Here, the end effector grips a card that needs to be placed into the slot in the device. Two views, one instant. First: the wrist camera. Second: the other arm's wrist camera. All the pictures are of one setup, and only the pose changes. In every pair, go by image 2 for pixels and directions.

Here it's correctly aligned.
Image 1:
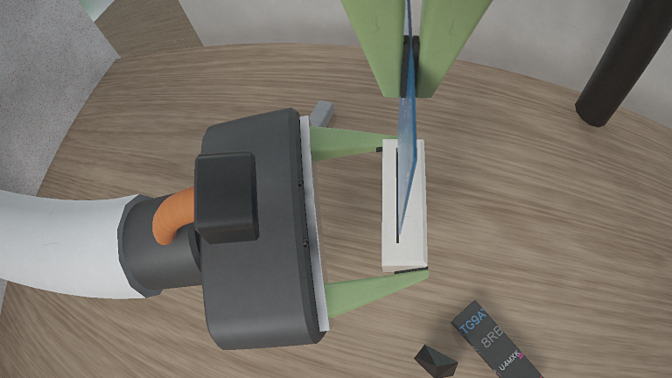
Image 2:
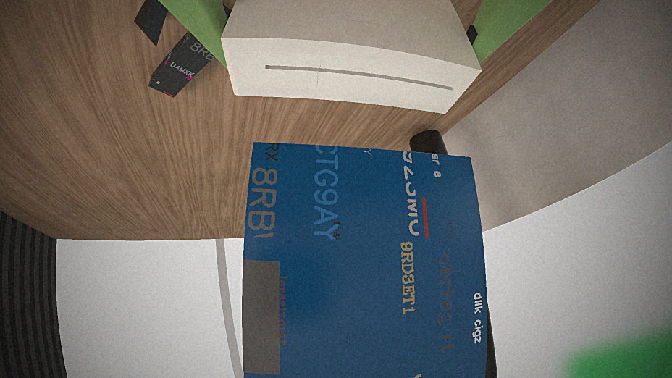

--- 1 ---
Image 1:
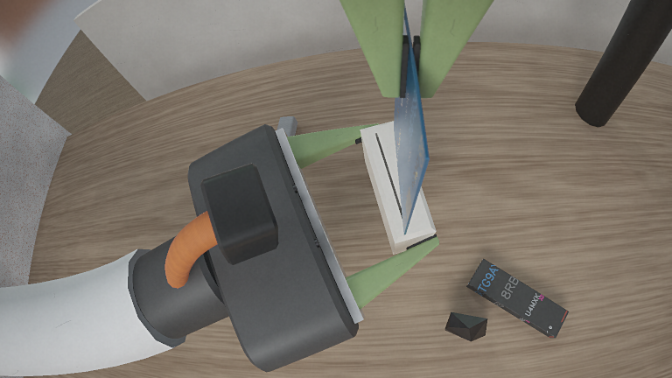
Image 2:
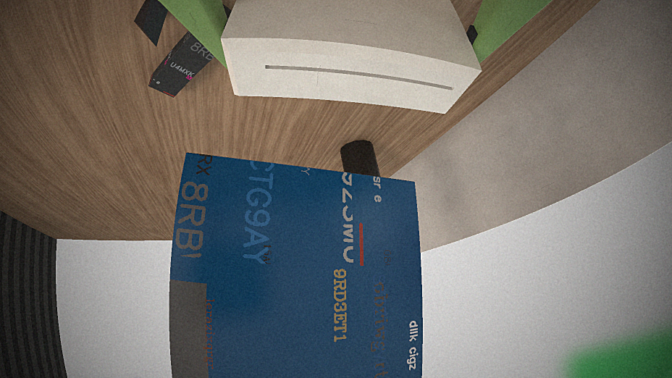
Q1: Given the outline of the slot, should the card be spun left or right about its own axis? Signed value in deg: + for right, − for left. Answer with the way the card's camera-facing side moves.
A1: -12
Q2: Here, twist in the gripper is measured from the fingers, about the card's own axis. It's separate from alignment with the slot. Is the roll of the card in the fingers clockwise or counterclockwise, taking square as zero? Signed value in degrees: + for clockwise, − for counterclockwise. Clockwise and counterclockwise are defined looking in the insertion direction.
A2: -5
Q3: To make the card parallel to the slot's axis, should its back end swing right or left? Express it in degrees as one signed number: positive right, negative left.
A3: 0
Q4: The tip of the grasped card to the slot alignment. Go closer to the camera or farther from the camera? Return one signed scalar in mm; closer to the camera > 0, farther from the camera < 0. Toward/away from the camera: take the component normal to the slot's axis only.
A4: -2
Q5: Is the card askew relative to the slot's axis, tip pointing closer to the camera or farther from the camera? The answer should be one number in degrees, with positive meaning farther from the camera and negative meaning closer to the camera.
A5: 0
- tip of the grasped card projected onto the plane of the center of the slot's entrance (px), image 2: [314, 71]

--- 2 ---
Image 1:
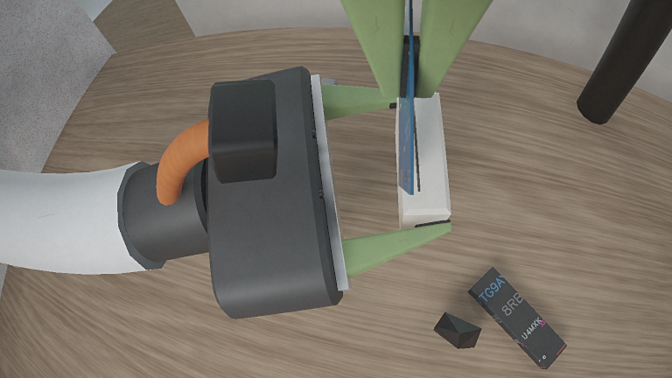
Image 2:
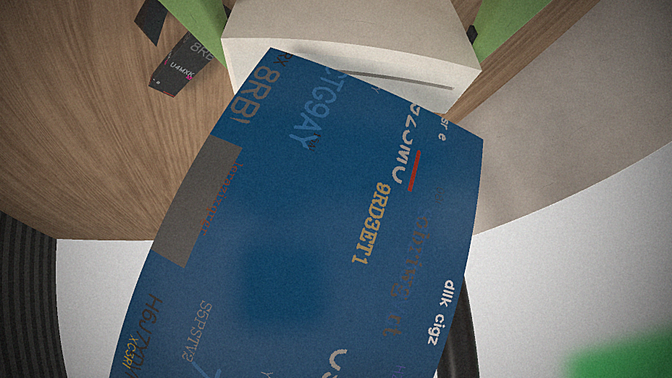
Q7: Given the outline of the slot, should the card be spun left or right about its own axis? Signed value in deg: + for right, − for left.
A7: -2
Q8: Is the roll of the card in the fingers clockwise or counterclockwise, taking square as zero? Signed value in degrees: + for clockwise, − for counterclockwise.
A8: 0
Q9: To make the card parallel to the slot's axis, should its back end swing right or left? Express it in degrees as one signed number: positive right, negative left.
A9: 19
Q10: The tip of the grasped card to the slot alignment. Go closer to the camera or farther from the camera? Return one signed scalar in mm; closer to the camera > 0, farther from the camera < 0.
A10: -8
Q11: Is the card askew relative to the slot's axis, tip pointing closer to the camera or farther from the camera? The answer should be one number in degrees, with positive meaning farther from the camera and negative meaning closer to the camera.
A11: 8
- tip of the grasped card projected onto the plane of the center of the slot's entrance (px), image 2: [376, 51]

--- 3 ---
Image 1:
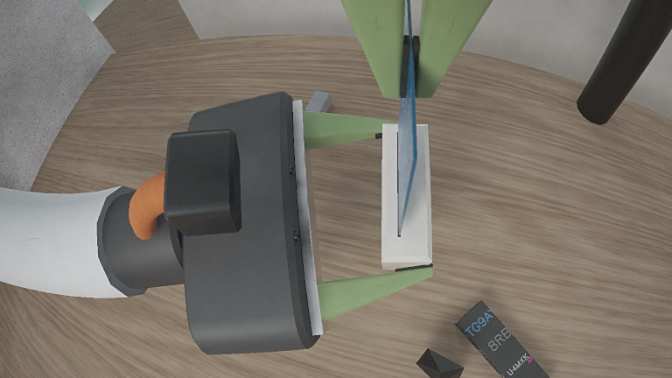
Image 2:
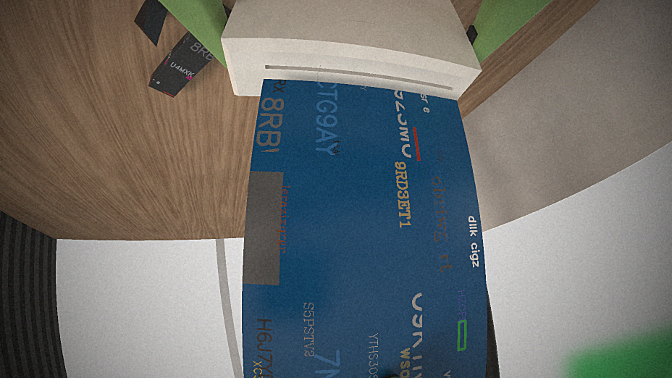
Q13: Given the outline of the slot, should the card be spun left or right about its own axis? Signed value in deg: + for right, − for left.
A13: 0
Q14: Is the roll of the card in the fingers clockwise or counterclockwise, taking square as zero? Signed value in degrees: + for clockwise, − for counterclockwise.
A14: 0
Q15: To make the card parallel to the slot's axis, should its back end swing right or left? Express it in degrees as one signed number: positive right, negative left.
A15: 0
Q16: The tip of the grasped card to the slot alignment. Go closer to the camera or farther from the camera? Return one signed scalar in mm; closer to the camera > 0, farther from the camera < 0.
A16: 0
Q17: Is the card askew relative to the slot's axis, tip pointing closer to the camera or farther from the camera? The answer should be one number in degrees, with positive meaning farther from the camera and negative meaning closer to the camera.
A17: 0
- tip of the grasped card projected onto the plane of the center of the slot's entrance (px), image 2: [366, 74]
